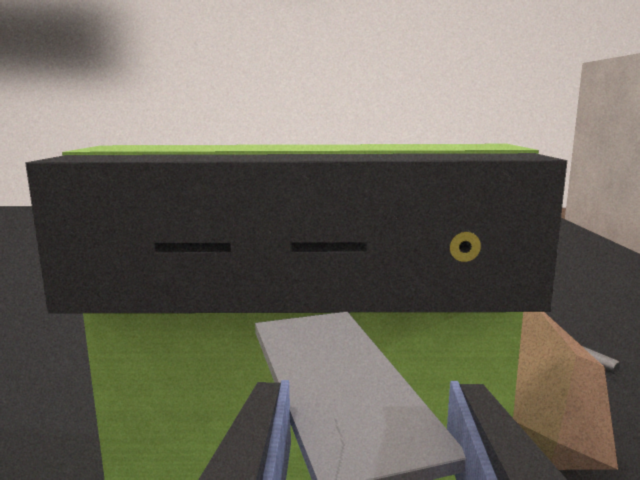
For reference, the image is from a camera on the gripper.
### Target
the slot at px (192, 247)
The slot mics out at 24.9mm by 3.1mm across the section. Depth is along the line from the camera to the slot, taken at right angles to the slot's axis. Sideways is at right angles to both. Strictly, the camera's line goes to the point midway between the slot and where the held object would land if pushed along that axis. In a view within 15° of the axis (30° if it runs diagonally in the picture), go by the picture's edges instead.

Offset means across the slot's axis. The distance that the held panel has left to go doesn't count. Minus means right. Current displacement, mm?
-38.1 mm
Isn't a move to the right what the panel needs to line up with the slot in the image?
No
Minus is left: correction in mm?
-38.1 mm
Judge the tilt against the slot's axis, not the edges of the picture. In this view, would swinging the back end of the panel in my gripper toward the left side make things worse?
No
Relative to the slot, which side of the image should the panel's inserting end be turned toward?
Right
